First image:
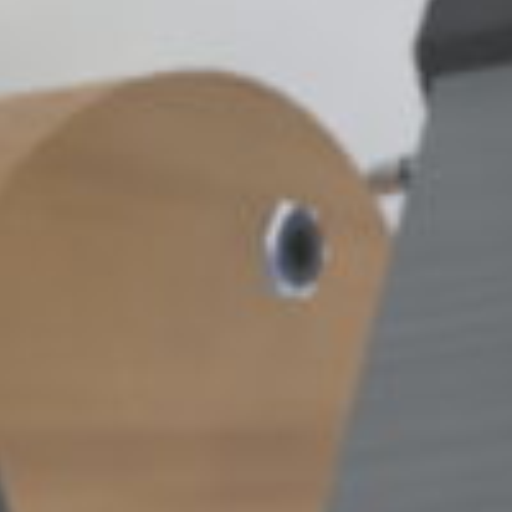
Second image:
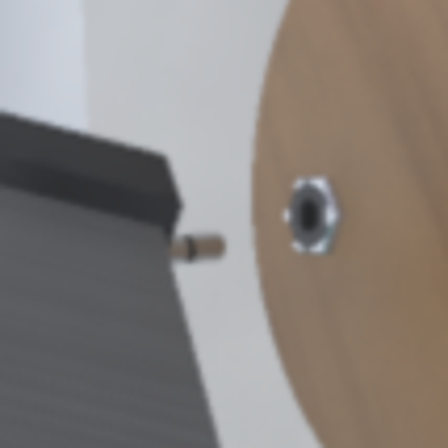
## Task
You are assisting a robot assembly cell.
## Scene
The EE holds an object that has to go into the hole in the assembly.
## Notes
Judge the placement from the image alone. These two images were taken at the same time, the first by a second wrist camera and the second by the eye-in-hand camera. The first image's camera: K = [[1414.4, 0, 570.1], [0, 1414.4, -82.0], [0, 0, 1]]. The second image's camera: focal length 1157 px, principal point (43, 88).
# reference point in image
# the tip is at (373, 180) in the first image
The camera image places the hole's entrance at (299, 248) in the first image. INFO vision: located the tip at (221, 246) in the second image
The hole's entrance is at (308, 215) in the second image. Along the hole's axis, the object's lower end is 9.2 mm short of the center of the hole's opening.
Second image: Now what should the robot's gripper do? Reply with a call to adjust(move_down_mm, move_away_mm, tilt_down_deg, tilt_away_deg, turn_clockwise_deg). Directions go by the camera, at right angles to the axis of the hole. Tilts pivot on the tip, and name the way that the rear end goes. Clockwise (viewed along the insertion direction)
adjust(-3.9, -4.5, -5, -3, 0)
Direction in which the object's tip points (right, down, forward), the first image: [-0.88, 0.26, 0.41]
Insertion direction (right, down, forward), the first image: [-0.91, 0.16, 0.39]
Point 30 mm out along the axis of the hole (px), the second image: (74, 206)
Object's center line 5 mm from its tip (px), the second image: (182, 249)
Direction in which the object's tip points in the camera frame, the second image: [0.94, -0.03, 0.33]
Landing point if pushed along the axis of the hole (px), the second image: (287, 247)
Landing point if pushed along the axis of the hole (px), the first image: (295, 188)

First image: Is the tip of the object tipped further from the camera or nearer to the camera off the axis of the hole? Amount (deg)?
Unclear from this view: somewhere between 7.0 deg nearer and 25.0 deg further. A closer look or another angle would help.

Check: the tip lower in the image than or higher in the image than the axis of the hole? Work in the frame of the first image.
Higher

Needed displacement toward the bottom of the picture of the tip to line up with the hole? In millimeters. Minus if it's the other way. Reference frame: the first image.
6

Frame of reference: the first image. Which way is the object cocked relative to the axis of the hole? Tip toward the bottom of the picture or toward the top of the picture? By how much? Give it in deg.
Unclear from this view: somewhere between 0.0 deg and 28.0 deg down. A closer look or another angle would help.
